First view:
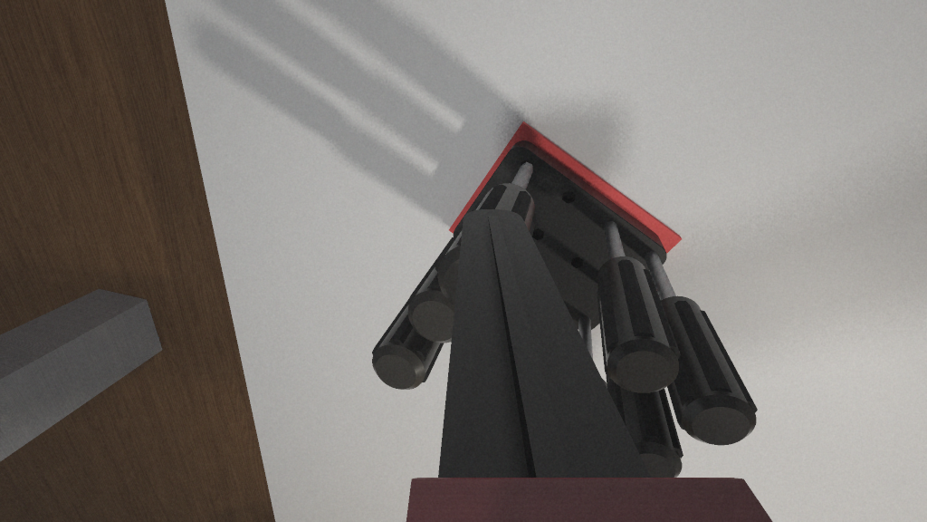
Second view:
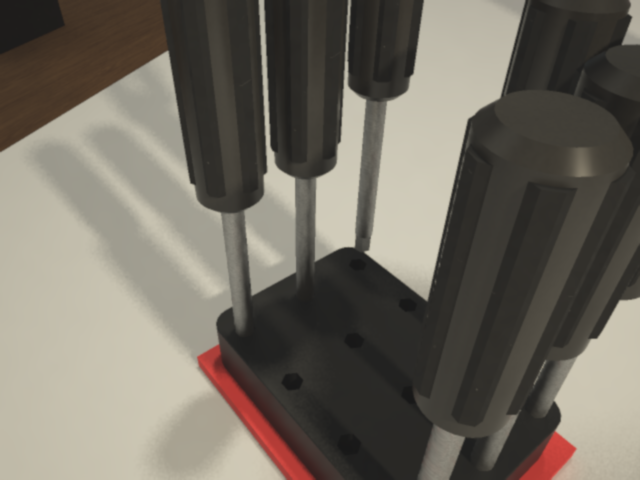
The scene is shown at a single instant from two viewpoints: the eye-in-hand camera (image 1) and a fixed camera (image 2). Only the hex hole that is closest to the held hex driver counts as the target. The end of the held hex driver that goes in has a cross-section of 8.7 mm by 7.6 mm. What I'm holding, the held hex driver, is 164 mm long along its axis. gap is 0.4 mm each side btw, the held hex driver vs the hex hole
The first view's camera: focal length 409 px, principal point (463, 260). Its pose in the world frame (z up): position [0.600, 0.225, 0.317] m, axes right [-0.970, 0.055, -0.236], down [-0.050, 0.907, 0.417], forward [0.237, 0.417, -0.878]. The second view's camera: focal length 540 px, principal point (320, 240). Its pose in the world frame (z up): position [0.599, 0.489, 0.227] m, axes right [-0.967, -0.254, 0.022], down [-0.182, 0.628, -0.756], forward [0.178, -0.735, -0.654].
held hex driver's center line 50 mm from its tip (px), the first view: (517, 188)
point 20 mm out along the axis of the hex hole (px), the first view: (523, 173)
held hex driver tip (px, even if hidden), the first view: (527, 168)

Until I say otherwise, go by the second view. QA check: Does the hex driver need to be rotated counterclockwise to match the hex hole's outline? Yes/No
No

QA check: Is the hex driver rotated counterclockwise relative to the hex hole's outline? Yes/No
Yes
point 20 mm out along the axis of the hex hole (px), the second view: (360, 235)
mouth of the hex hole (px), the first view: (526, 166)
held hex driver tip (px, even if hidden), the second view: (362, 247)
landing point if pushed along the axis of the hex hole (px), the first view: (528, 164)
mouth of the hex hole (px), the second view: (357, 264)

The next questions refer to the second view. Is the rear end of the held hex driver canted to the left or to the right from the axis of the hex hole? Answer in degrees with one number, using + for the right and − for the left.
0.0
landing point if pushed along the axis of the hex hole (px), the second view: (360, 263)
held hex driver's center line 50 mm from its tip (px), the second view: (370, 164)
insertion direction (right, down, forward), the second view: [-0.02, 0.76, 0.65]
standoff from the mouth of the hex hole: 11.2 mm

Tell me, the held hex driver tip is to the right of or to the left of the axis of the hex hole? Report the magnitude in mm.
right, 1.4 mm

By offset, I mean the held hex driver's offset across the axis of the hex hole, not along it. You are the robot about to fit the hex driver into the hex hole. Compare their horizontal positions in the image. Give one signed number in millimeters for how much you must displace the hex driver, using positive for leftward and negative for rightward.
+1.4 mm
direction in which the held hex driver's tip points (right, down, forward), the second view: [-0.02, 0.76, 0.65]
